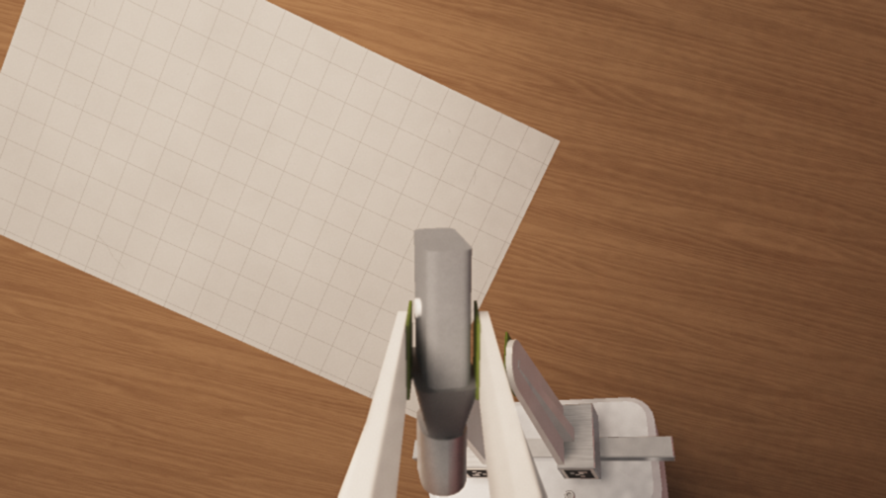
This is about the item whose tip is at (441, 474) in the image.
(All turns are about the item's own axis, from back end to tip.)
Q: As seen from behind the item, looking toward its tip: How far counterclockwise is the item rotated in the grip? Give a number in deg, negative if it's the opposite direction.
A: 11
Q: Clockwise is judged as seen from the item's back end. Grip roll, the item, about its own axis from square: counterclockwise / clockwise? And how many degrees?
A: 11° counterclockwise
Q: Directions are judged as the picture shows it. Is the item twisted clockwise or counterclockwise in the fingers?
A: Counterclockwise
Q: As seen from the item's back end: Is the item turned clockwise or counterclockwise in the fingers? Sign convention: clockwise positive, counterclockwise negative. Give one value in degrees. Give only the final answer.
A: -11
